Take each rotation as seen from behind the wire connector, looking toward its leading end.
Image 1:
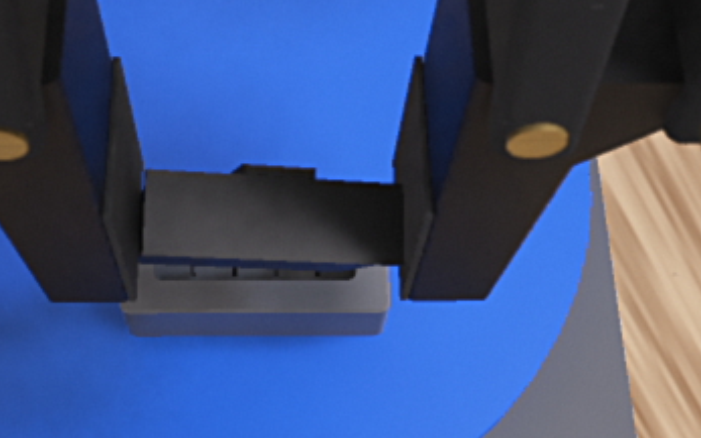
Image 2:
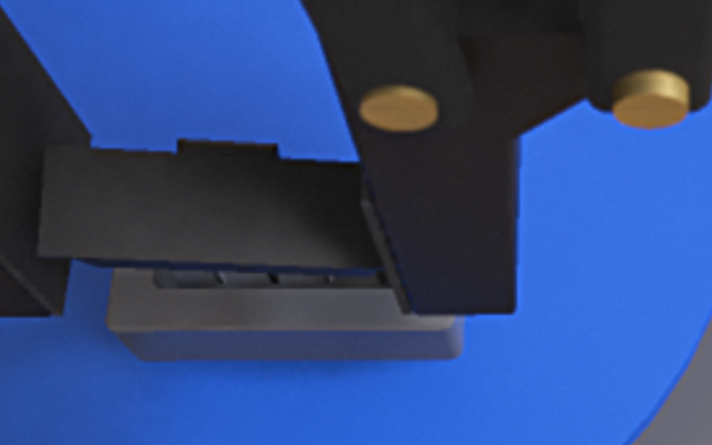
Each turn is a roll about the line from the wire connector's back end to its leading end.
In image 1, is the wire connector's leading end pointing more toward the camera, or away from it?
away
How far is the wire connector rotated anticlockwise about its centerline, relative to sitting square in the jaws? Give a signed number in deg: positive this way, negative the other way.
-2.0
